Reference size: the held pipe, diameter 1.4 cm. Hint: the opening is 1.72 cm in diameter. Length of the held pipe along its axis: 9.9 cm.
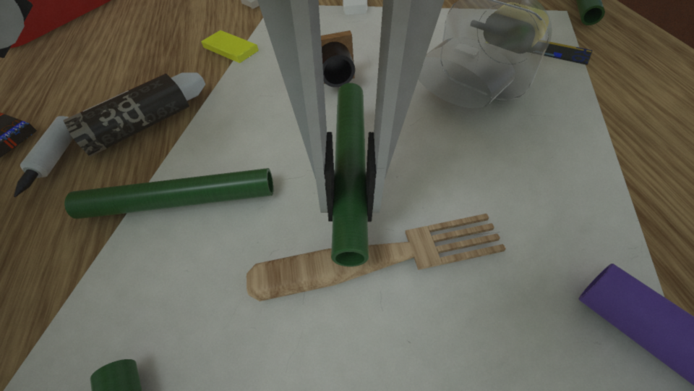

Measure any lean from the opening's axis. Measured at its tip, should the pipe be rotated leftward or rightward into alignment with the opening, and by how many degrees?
Leftward, 12°
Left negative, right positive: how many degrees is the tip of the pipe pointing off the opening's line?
12°
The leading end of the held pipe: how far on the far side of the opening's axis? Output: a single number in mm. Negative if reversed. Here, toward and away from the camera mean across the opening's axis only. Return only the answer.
-4.4
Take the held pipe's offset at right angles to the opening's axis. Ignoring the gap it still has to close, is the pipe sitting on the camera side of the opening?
Yes
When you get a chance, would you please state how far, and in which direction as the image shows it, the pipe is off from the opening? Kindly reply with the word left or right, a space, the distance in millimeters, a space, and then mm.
right 2.6 mm
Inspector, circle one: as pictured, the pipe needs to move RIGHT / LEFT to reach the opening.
Left
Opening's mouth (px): (337, 71)
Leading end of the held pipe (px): (350, 94)
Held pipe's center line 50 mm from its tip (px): (350, 162)
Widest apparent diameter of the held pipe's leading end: 26 px
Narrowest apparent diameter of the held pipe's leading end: 22 px
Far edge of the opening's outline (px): (341, 83)
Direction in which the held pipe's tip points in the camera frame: [0.01, -0.79, 0.61]
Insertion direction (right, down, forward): [-0.20, -0.77, 0.61]
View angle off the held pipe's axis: 37°
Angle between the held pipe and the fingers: 90°
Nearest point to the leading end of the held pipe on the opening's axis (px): (348, 101)
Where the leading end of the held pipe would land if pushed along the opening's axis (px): (339, 64)
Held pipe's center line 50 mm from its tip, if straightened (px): (373, 159)
